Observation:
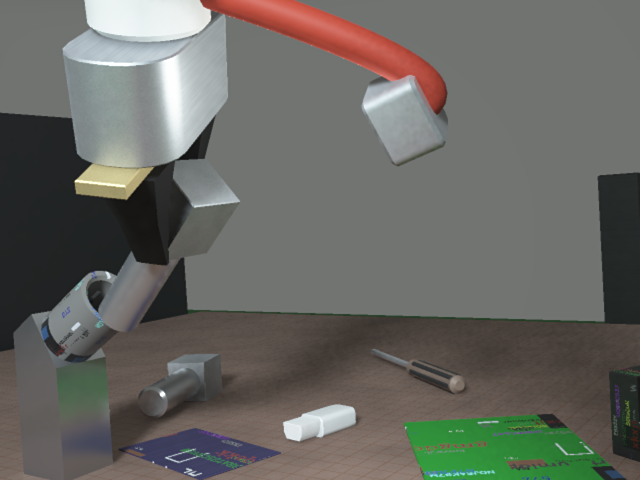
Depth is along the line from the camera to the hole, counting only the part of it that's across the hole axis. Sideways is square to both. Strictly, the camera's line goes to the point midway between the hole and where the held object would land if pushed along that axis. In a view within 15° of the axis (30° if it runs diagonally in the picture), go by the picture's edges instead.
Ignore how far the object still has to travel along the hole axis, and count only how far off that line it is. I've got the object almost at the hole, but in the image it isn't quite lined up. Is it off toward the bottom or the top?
bottom
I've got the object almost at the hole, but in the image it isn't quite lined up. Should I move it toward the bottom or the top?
top
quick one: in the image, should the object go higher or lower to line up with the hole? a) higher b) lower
a
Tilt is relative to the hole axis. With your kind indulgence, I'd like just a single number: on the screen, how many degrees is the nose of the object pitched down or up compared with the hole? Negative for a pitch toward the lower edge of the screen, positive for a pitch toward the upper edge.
-12°
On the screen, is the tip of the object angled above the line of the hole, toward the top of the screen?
No
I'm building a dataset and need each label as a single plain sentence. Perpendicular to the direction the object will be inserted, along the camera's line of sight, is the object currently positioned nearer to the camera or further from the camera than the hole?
It is positioned nearer to the camera.
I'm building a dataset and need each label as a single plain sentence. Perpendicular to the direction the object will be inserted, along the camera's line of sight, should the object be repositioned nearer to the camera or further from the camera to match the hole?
It should be repositioned further from the camera.
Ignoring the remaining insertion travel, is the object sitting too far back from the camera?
No.
